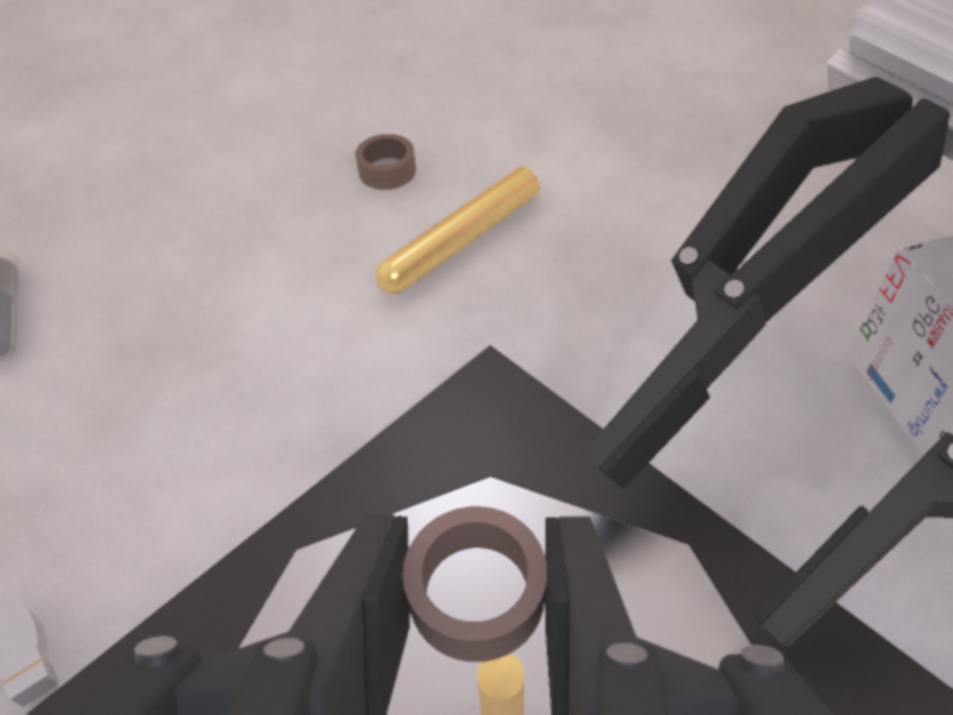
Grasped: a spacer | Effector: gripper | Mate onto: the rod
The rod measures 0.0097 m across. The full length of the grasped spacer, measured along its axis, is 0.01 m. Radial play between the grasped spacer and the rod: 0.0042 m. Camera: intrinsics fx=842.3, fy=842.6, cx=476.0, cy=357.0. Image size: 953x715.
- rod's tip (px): (500, 674)
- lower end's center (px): (476, 594)
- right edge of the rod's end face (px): (524, 673)
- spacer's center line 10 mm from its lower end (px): (474, 570)
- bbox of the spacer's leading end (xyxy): [409, 533, 544, 662]
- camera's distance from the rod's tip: 18.4 cm
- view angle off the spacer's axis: 23°
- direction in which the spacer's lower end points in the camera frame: [0.03, 0.63, 0.78]
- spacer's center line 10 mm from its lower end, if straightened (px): (474, 570)
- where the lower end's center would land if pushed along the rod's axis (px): (482, 652)
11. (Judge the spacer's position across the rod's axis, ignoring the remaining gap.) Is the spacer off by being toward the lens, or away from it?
Away from the lens, 4.7 mm.
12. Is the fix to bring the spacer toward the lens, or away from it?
Toward the lens, 4.7 mm.
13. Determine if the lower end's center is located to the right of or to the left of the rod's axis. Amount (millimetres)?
3.5 mm left
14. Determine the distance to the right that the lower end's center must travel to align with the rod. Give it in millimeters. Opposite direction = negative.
3.5
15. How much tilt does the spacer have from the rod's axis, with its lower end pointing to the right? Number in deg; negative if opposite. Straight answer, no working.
0
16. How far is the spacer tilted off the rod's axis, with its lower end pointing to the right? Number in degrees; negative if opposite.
0
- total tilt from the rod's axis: 0°
